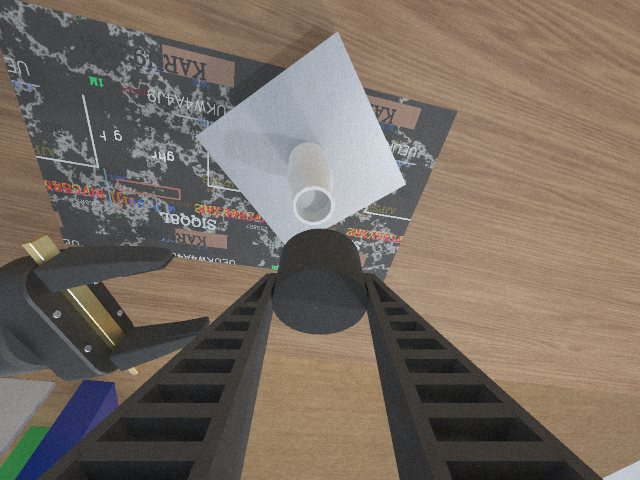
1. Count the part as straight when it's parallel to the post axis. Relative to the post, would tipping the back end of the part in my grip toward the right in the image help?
Yes

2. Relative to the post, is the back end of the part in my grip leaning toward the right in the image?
No

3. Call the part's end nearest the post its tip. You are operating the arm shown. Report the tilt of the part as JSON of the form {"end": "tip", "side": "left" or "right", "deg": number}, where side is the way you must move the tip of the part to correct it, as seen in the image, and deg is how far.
{"end": "tip", "side": "left", "deg": 4}

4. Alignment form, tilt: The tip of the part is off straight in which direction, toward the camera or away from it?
The tip is off straight by 3° toward the camera.

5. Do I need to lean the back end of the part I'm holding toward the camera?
Yes.

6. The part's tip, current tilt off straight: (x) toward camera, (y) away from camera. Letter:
x

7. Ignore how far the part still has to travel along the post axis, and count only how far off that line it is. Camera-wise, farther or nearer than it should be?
Nearer
